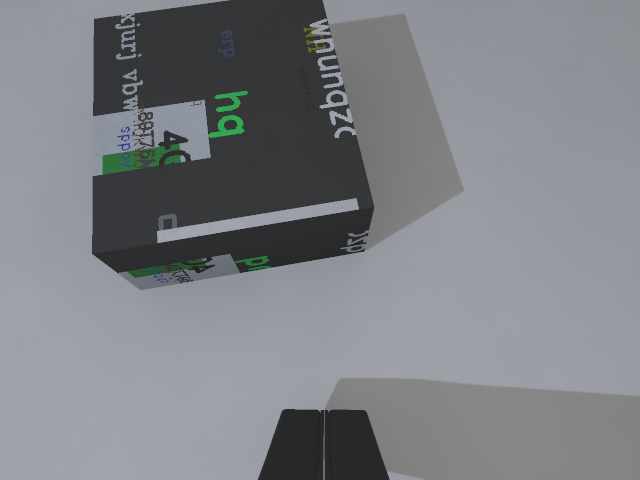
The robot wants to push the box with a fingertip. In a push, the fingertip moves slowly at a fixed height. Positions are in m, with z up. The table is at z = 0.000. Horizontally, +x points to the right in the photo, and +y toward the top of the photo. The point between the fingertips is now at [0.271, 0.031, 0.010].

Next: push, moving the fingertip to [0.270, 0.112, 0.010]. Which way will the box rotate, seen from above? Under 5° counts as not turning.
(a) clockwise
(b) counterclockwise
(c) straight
b
